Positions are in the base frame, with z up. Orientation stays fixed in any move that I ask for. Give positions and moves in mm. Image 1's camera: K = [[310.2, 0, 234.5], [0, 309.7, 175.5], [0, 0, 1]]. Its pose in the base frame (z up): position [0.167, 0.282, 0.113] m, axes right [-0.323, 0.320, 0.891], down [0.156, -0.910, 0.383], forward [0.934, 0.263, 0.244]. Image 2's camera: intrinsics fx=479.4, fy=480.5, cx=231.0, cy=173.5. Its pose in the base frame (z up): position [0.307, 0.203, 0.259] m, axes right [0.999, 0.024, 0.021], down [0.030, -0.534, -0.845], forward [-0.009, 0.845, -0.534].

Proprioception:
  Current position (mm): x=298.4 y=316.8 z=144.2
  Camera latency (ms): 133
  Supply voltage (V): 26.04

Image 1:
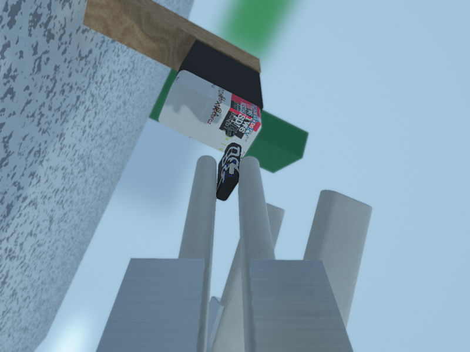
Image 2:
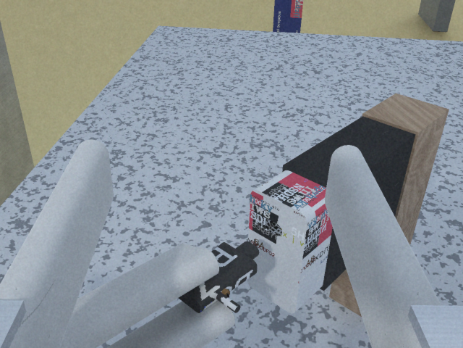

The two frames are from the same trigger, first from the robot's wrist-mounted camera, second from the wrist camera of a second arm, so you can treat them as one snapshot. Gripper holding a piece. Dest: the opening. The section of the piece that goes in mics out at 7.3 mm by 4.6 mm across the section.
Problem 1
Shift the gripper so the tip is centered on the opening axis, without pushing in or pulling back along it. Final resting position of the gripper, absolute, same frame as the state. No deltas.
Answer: x=296.6 y=318.4 z=143.0

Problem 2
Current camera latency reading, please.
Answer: 133 ms
